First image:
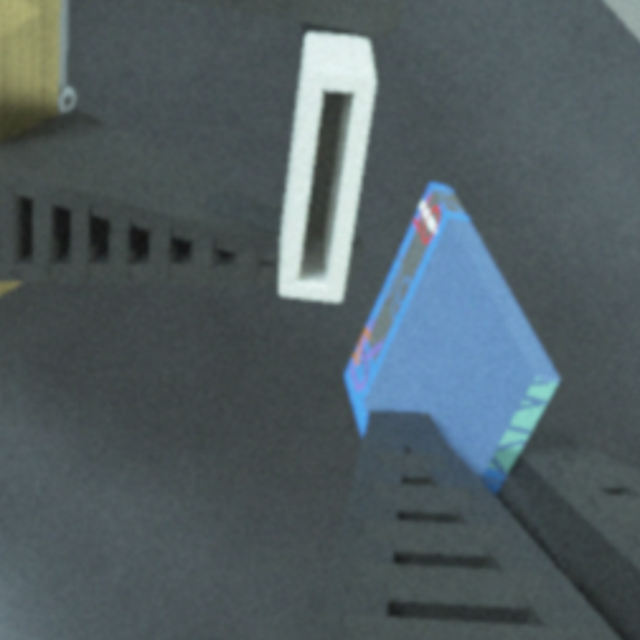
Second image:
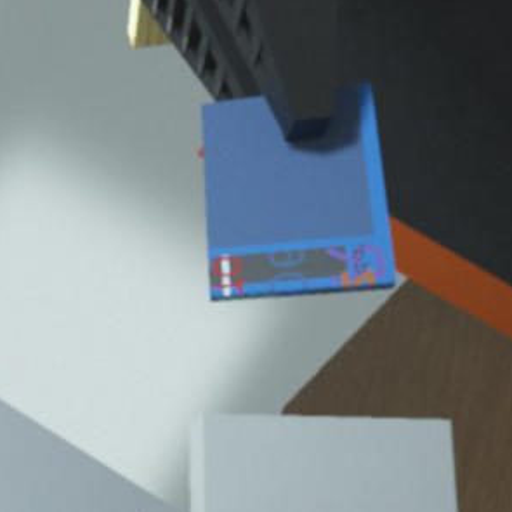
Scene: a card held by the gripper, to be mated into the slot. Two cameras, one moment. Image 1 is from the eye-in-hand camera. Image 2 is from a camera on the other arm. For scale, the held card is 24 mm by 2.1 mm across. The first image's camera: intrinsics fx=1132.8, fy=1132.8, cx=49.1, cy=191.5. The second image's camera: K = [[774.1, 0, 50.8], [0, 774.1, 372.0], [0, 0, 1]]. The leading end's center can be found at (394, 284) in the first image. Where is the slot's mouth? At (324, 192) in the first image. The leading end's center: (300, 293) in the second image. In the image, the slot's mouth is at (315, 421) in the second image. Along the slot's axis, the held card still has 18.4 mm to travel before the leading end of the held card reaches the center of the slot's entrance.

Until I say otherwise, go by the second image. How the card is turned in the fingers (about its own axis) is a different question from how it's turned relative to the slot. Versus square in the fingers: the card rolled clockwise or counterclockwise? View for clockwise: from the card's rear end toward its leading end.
clockwise
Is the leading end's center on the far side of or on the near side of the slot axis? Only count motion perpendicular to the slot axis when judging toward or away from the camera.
far side
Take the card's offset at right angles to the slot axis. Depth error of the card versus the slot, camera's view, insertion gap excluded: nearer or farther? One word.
farther
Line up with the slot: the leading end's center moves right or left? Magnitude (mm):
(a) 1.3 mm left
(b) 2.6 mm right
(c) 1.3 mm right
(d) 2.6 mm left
c
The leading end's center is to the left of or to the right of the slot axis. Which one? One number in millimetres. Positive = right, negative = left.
-1.3
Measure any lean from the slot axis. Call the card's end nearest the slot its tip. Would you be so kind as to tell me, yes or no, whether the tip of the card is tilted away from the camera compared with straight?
No
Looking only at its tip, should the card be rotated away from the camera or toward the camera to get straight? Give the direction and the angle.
Away from the camera, 7°
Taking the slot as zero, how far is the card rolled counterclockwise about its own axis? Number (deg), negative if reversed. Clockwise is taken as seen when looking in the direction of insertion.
-13
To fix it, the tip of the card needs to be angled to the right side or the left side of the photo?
It needs to be angled to the left side.
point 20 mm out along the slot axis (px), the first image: (327, 279)
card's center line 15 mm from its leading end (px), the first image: (429, 370)
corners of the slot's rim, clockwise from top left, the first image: (322, 91), (354, 93), (326, 286), (297, 282)
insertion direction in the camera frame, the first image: [0.20, -0.44, 0.87]
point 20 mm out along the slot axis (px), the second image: (309, 264)
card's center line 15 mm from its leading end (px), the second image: (291, 196)
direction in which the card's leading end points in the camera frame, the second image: [-0.03, 0.95, -0.32]
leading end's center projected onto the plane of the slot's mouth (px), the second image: (304, 428)
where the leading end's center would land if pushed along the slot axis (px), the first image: (383, 204)
